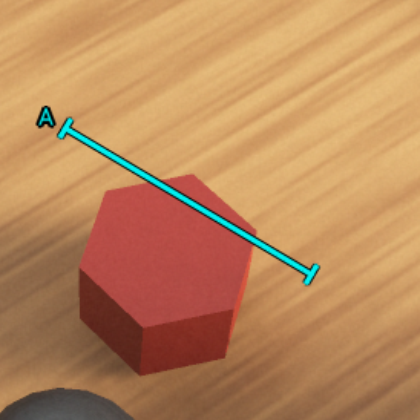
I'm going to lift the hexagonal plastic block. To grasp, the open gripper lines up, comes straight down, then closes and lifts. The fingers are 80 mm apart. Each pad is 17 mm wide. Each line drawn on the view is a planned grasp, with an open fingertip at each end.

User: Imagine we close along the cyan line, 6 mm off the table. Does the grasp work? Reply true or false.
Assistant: false
